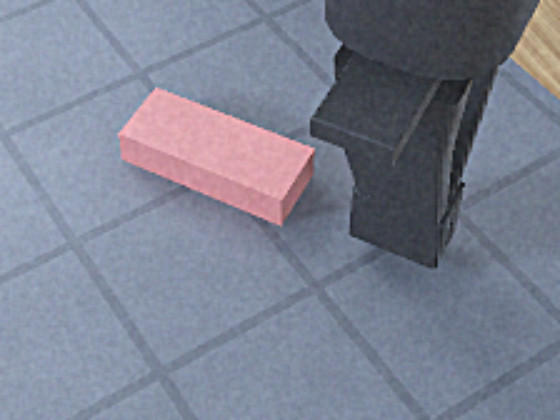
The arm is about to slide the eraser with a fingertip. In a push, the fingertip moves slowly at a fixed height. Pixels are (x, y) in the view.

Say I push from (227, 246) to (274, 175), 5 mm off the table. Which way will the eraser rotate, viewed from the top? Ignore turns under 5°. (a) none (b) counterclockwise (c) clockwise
b
